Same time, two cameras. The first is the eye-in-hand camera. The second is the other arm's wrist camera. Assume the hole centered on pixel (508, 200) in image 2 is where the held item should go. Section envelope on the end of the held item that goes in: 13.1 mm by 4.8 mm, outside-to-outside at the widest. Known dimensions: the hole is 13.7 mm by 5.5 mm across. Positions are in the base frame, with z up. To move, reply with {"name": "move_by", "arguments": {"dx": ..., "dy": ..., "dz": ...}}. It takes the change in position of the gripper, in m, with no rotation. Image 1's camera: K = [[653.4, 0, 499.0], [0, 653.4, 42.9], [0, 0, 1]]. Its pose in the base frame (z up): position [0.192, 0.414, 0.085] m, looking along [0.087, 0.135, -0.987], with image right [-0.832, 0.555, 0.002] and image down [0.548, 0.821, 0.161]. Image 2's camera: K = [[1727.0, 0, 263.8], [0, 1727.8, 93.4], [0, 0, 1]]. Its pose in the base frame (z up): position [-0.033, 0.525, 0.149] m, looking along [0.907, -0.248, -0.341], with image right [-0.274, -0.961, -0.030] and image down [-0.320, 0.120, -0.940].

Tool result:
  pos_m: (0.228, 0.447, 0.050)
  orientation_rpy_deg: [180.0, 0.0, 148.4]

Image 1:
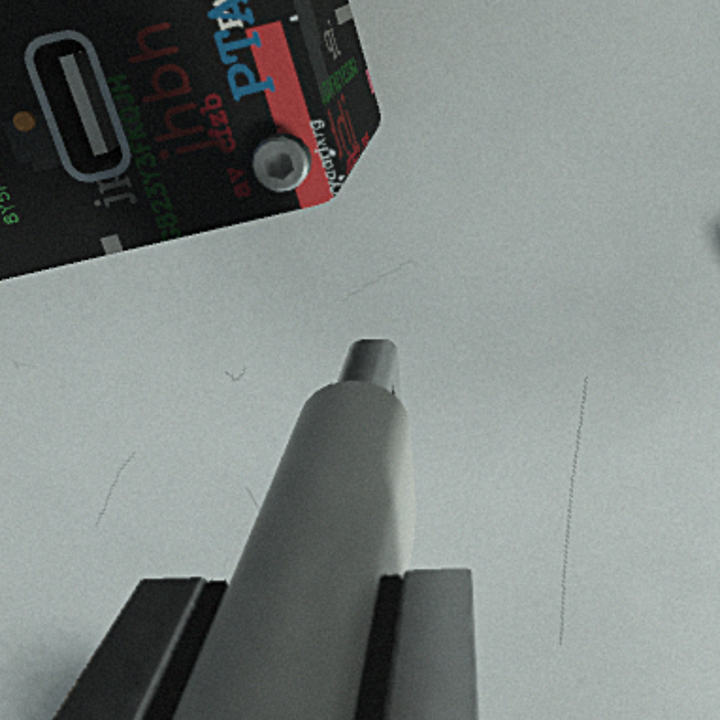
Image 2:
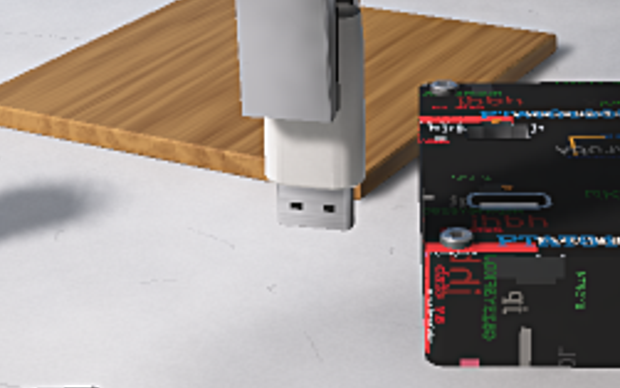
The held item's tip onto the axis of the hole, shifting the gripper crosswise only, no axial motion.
{"name": "move_by", "arguments": {"dx": 0.009, "dy": -0.040, "dz": 0.000}}
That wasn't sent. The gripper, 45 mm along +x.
{"name": "move_by", "arguments": {"dx": 0.045, "dy": 0.000, "dz": 0.000}}
